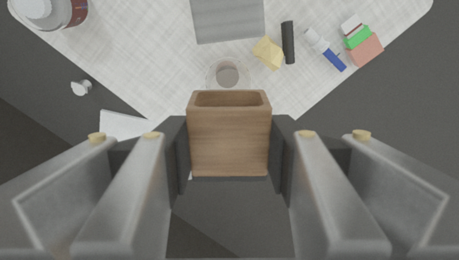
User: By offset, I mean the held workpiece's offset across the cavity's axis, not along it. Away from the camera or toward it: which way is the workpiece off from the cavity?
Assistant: away
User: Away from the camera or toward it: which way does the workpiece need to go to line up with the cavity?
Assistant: toward
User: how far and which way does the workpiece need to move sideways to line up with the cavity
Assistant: 1 mm left
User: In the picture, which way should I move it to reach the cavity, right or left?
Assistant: left
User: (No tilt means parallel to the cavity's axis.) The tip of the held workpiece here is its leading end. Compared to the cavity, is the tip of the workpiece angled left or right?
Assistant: Right.
